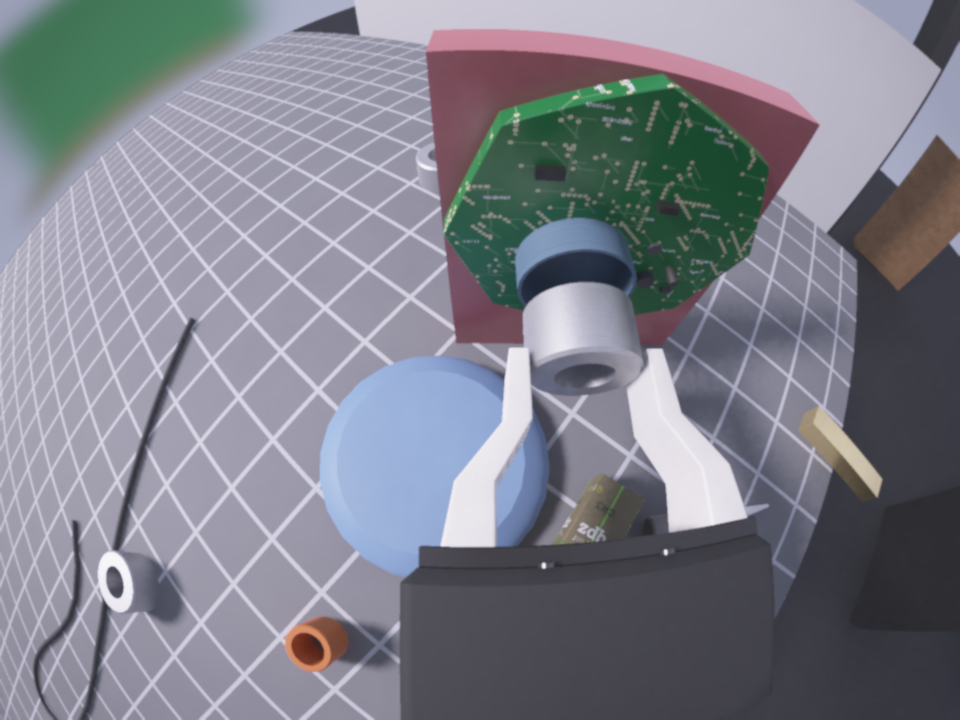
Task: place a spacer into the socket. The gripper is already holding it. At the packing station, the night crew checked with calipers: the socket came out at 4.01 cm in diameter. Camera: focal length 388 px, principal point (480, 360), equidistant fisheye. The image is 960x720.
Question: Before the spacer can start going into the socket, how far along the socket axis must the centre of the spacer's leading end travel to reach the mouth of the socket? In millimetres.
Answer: 7.7 mm
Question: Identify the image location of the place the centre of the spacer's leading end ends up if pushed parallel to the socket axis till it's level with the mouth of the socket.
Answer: (575, 296)
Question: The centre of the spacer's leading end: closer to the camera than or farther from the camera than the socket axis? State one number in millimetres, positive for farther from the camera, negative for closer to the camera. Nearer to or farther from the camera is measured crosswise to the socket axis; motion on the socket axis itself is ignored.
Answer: 4.9
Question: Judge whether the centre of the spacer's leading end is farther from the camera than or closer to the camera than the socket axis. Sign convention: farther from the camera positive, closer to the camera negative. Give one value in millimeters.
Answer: 4.9
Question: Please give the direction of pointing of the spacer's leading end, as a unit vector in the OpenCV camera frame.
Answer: [0.01, -0.91, 0.42]
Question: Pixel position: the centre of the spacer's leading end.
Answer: (578, 315)
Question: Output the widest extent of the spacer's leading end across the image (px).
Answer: 110 px
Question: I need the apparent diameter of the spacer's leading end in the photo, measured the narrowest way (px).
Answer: 57 px
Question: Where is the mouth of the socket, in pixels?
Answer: (577, 288)
